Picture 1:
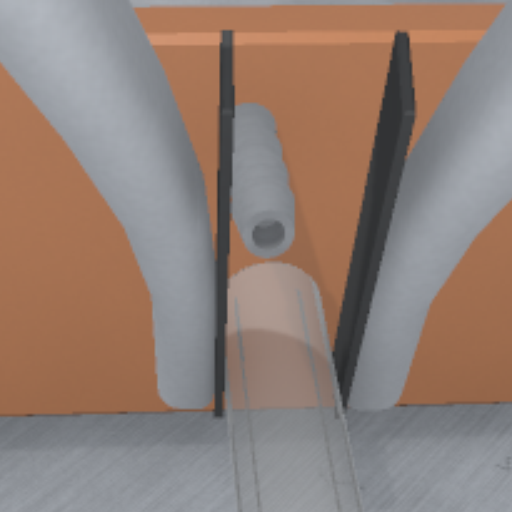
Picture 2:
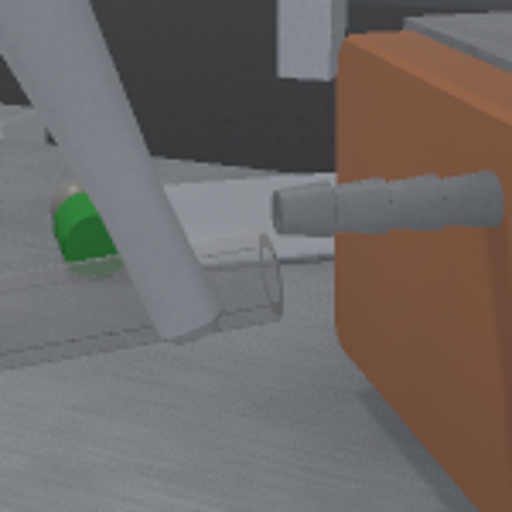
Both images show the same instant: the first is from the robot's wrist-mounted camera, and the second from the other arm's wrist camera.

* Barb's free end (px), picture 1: (268, 234)
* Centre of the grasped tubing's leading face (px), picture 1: (268, 304)
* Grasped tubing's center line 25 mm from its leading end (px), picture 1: (293, 473)
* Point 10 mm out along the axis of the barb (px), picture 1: (278, 284)
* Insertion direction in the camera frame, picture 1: [-0.05, -0.67, 0.74]
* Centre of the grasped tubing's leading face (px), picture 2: (270, 275)
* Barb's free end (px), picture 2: (276, 212)
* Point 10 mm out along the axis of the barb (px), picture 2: (193, 217)
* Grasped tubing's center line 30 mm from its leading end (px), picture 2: (23, 319)
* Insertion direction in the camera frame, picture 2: [1.00, -0.06, 0.06]
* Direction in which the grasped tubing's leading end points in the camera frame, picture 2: [0.98, -0.17, 0.04]
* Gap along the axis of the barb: 0.8 mm
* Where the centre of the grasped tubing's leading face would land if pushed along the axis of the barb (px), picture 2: (277, 274)
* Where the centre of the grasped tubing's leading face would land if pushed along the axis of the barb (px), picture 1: (267, 300)
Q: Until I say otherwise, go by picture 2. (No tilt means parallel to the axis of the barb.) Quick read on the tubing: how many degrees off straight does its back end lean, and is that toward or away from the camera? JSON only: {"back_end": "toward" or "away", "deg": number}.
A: {"back_end": "away", "deg": 2}
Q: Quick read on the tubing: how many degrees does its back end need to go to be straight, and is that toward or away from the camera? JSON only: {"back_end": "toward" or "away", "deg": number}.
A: {"back_end": "toward", "deg": 2}
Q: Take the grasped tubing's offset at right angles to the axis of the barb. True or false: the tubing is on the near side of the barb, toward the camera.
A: False
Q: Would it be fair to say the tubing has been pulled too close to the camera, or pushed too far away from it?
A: pushed
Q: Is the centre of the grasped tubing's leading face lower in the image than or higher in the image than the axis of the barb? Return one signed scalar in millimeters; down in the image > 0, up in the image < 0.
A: 7.4
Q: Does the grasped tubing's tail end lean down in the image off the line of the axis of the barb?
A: Yes
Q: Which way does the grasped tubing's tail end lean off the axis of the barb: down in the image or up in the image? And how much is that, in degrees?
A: Down, 6°
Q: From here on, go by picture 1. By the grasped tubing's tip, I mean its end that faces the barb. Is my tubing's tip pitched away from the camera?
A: No.
